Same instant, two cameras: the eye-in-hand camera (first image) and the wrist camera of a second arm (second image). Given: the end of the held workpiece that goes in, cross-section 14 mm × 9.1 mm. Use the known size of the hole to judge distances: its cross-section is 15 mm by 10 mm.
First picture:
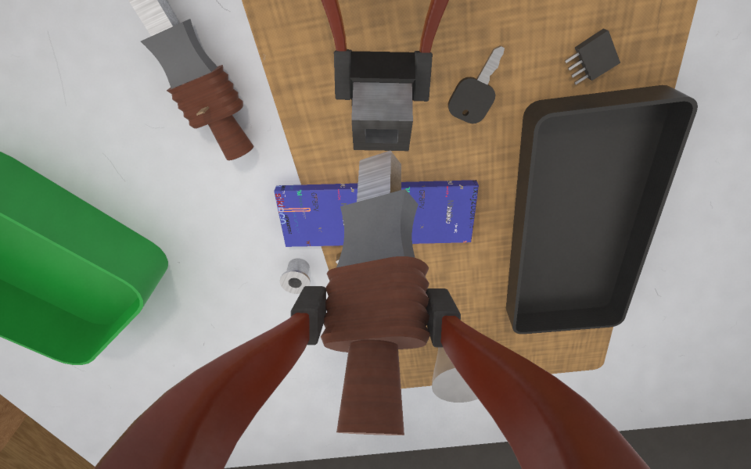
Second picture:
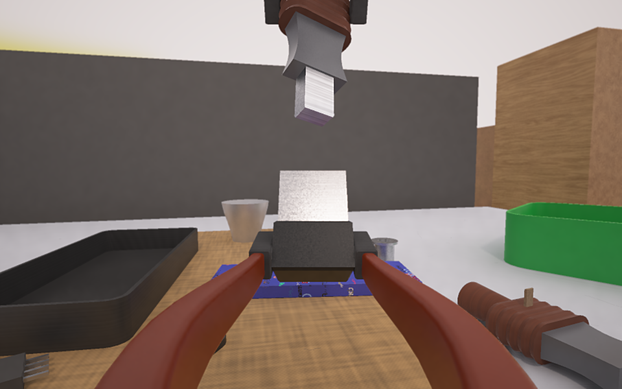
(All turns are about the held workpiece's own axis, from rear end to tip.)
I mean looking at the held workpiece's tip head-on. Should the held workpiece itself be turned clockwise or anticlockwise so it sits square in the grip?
Anticlockwise
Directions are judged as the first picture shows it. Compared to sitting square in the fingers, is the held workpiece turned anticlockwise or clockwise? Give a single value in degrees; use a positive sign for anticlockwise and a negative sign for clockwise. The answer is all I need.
29
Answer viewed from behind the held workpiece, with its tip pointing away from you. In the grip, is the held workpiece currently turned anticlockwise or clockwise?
Anticlockwise
